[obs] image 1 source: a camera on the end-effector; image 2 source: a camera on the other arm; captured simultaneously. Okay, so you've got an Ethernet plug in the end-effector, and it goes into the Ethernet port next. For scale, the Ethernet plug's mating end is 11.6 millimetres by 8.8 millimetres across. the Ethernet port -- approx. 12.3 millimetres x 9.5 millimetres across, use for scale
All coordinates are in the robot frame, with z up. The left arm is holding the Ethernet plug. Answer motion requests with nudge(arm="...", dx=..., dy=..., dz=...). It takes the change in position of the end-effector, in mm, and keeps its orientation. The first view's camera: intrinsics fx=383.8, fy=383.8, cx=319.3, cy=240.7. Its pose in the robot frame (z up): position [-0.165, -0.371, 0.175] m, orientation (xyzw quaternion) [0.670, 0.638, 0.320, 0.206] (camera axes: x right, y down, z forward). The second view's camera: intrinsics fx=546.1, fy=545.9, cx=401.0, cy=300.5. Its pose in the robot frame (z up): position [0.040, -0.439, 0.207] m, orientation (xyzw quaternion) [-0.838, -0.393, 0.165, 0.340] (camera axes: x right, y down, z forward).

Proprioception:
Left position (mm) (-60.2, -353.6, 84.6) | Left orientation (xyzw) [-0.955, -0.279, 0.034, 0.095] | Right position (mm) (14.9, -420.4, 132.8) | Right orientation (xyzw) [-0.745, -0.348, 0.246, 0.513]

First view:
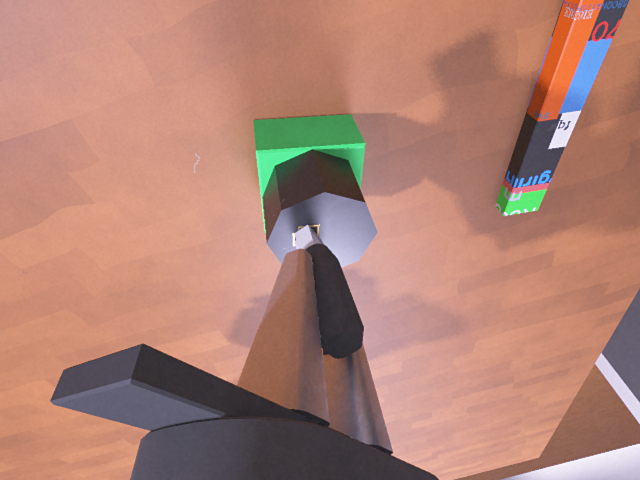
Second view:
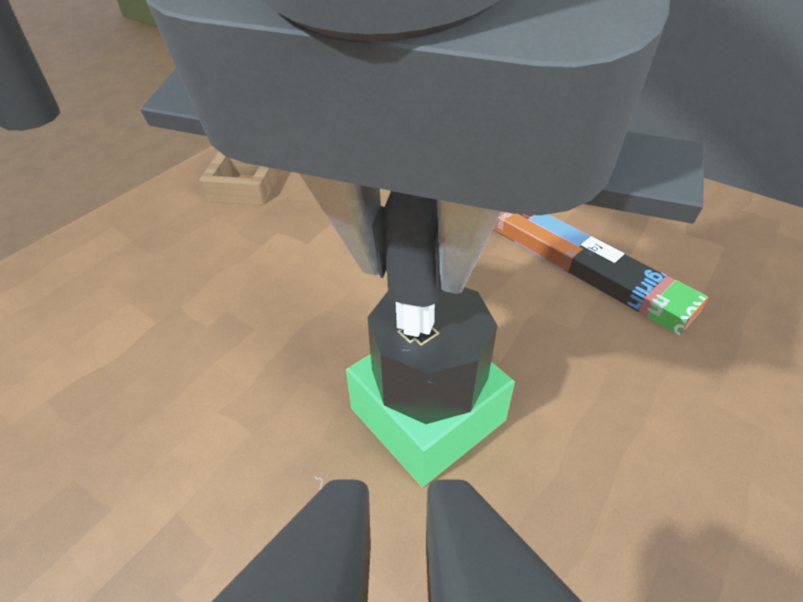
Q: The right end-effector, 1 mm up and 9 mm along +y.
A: nudge(arm="right", dx=0.0, dy=9.0, dz=1.0)

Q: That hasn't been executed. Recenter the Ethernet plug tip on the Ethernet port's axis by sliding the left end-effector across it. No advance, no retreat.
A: nudge(arm="left", dx=1.0, dy=0.0, dz=0.0)
